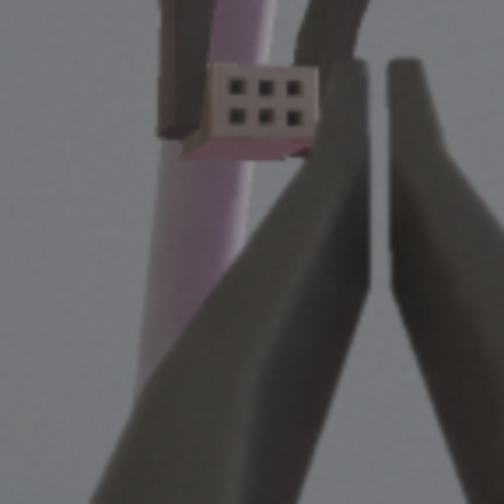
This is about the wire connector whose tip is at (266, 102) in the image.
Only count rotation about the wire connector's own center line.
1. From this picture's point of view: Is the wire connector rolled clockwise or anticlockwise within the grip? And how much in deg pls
Anticlockwise, 7°
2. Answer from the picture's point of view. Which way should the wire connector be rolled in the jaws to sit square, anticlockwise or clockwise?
Clockwise
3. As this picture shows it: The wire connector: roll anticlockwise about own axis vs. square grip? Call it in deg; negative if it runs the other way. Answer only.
+7
